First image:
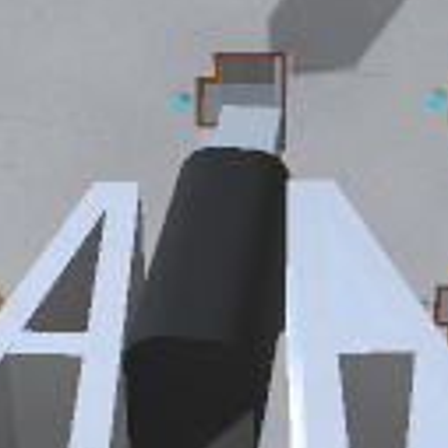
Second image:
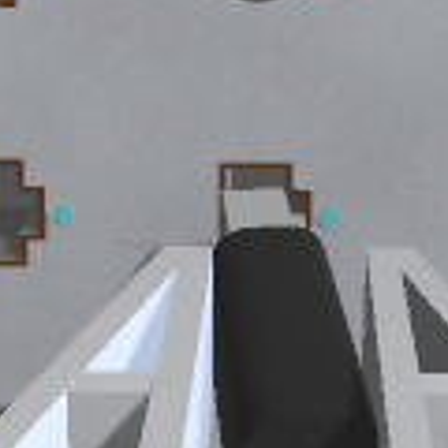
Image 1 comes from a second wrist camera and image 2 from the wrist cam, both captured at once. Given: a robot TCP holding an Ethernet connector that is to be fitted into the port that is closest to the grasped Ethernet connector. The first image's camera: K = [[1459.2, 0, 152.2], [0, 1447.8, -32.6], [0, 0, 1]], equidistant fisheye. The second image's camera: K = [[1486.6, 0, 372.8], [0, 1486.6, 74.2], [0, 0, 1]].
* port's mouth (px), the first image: (250, 102)
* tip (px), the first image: (252, 150)
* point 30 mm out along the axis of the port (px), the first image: (255, 249)
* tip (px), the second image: (252, 236)
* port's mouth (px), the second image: (255, 216)
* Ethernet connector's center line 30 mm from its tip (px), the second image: (284, 388)
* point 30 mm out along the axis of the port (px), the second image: (245, 345)
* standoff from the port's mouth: 8.6 mm
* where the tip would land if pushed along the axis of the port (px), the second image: (254, 204)
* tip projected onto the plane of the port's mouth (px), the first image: (251, 112)
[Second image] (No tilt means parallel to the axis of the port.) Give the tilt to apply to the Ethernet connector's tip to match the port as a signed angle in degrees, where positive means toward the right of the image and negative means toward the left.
+7°
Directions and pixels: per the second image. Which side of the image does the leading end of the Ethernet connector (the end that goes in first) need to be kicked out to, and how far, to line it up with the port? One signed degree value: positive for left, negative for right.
-7°
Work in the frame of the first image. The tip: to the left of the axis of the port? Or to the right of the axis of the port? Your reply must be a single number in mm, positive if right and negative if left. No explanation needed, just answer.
0.0
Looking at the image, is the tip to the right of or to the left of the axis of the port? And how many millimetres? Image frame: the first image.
0.0 mm
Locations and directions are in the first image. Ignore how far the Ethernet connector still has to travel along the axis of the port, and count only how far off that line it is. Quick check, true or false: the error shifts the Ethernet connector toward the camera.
False
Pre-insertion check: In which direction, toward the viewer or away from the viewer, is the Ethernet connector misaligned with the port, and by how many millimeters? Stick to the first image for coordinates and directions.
Away from the viewer, 1.4 mm
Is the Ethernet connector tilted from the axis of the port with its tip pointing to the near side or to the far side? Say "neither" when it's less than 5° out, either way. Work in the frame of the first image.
neither
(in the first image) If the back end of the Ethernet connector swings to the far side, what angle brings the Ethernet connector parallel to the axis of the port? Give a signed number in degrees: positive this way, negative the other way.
2
